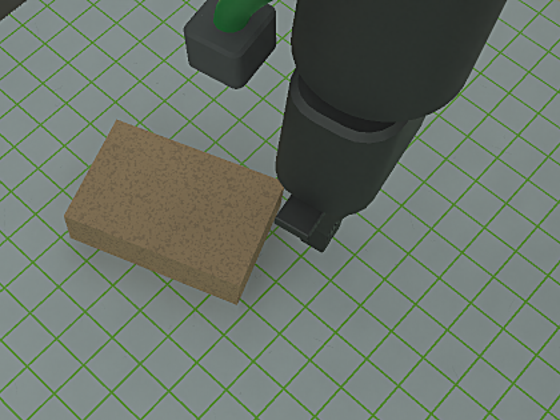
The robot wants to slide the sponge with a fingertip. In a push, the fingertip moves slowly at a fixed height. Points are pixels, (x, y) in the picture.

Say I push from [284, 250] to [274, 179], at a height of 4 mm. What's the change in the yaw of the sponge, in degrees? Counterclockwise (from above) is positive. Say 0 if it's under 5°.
19
